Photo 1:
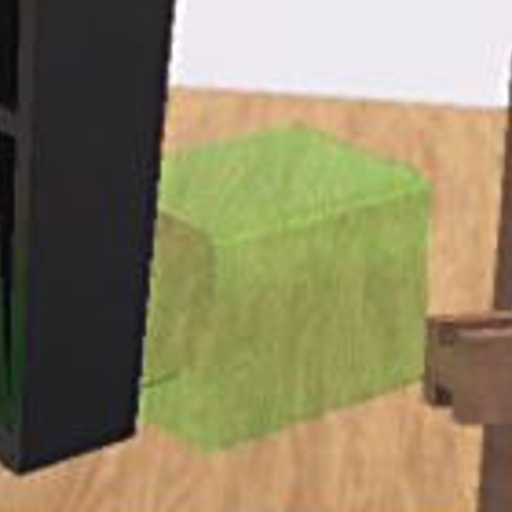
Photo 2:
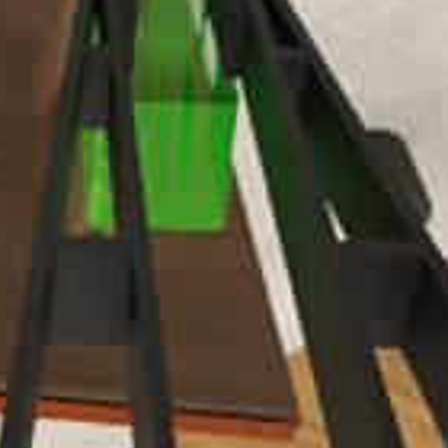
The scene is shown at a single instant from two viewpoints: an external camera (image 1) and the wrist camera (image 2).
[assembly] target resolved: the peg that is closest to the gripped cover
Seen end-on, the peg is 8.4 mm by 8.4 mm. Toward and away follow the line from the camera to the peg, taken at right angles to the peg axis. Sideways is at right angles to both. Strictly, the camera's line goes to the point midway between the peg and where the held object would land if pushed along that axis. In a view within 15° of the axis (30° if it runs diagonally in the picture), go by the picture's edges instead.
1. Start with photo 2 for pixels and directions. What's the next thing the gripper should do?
Swing the gripped cover's tail end 17° to the right, pivoting on its leading end. Turn it 5° anticlockwise, as seen from its tail end. Shift the gripped cover 5.6 mm to the left and 10.7 mm away from the viewer. Then guide it straight on.
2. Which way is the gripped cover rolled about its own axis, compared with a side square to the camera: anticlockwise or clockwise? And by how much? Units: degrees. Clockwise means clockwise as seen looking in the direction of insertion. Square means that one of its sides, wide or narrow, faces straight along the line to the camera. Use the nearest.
9° anticlockwise
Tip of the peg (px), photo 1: (445, 370)
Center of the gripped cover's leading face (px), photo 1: (356, 249)
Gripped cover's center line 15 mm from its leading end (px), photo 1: (220, 290)
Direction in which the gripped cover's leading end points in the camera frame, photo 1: [0.68, -0.22, 0.70]
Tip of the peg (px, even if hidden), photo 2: (118, 159)
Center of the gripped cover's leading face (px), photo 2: (148, 180)
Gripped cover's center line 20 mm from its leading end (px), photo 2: (158, 73)
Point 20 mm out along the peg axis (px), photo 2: (161, 74)
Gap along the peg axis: 10.1 mm
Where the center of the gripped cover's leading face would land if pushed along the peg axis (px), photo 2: (126, 222)
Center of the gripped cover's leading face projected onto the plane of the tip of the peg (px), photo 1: (456, 244)
